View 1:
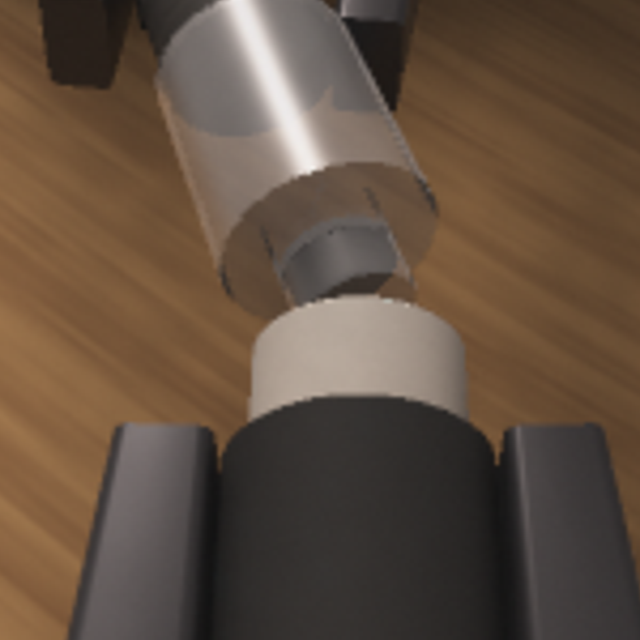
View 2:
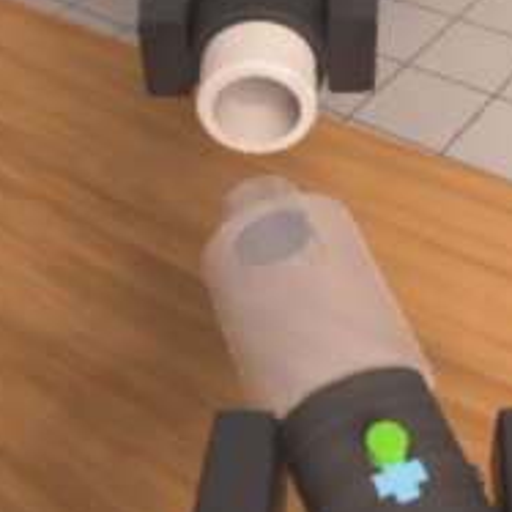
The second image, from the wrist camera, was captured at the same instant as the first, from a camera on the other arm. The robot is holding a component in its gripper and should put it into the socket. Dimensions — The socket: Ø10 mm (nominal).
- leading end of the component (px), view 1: (360, 313)
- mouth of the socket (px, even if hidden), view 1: (359, 353)
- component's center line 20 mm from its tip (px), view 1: (279, 127)
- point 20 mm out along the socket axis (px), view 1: (359, 121)
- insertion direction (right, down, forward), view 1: [0.00, 0.65, -0.76]
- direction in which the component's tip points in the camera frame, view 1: [0.32, 0.56, -0.76]
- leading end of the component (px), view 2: (258, 202)
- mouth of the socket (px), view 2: (256, 111)
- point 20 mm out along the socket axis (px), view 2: (252, 247)
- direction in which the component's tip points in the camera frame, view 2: [-0.40, -0.63, 0.67]
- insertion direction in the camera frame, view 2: [-0.08, -0.62, 0.78]
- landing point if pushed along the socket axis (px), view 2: (259, 154)
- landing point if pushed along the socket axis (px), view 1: (360, 407)
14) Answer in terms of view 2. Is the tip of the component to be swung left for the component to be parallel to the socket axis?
no
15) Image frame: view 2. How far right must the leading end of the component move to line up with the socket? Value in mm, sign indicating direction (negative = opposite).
-0.4
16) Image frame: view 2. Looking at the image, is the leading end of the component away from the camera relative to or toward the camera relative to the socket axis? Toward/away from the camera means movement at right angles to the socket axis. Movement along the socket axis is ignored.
away
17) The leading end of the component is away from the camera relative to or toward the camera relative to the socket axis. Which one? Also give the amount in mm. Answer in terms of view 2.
away, 6.5 mm
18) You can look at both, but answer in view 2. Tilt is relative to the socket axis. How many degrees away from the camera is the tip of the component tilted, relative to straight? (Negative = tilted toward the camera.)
-2°
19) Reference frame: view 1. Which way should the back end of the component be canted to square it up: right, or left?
It should be canted right.
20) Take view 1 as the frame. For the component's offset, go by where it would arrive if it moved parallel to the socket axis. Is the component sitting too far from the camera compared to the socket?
Yes
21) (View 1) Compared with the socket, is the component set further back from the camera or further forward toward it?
Further back
